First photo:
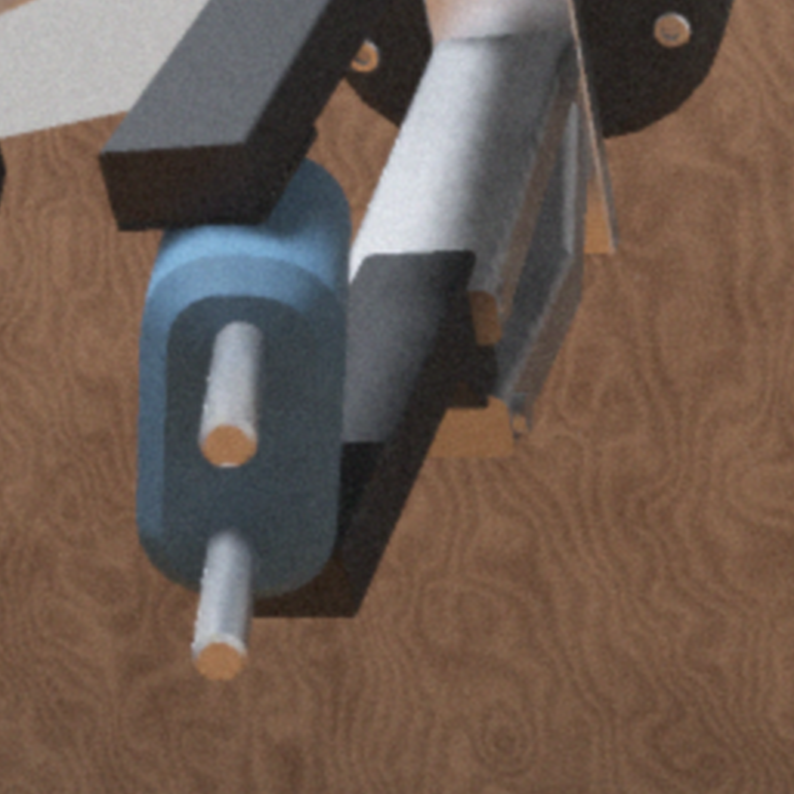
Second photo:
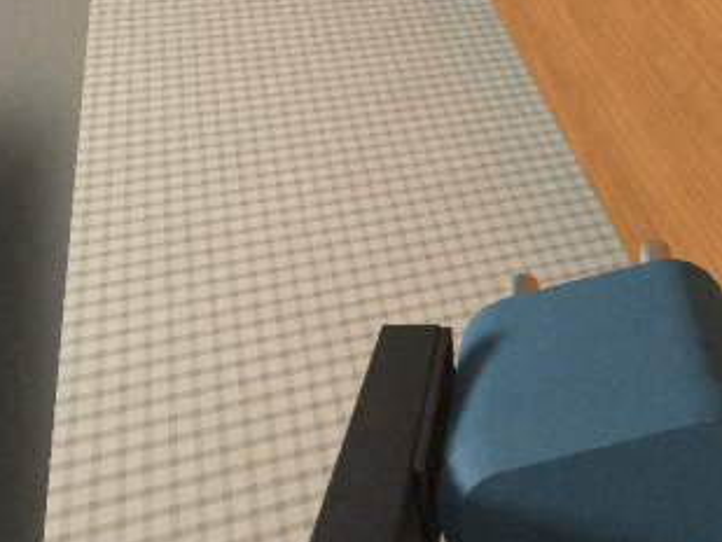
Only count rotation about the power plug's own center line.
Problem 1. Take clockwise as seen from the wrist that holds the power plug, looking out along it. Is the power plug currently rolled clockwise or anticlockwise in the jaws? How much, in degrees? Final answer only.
14.1° anticlockwise

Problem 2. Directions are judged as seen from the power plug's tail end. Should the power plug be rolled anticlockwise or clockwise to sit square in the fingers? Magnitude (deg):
14.1° clockwise

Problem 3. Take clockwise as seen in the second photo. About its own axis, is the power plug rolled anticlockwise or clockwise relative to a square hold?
Anticlockwise

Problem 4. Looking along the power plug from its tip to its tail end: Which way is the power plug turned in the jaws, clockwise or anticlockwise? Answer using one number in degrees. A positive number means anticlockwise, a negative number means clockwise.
-14.1
